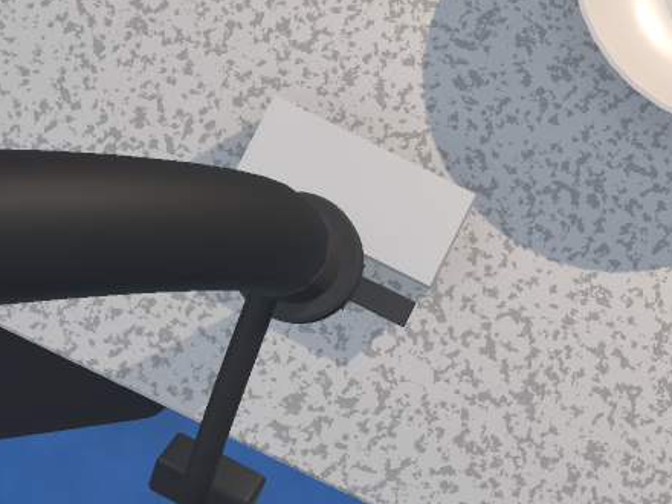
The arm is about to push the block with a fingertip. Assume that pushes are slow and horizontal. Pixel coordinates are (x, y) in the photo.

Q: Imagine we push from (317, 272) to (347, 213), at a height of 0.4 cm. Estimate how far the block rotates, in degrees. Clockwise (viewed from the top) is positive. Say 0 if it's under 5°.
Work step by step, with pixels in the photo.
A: In the photo, it goes mostly up.
The center of mass is at (353, 193).
The push's line passes through the center of mass.
Pushing up, through the center of mass, slides it with almost no turn.
Answer: 0
